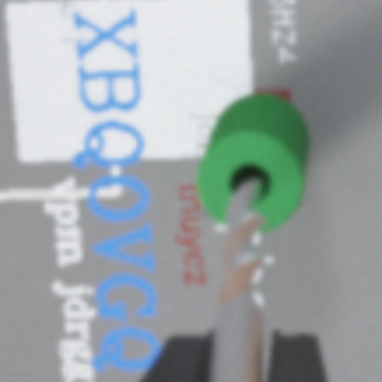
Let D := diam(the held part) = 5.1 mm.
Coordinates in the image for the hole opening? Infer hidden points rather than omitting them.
(250, 183)

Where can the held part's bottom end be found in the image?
(247, 195)

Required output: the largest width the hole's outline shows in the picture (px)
43

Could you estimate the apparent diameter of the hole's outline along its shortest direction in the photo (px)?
41

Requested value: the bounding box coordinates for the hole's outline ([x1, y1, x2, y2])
[228, 163, 271, 204]

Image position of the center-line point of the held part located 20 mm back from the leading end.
(243, 257)

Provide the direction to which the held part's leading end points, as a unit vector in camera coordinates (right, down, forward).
[-0.06, -0.39, 0.92]

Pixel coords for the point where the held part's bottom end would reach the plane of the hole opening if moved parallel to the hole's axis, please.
(250, 183)

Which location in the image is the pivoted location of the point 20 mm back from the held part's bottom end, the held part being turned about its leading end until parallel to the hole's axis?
(234, 253)

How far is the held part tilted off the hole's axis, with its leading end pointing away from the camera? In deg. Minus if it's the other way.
-1

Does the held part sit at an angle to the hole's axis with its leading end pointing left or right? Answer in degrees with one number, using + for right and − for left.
-3

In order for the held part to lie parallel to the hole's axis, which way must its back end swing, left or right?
Left

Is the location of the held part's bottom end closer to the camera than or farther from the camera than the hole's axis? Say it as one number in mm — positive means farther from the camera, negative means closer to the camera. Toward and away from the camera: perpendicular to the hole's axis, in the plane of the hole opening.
0.0

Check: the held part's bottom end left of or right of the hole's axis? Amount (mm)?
0.0 mm
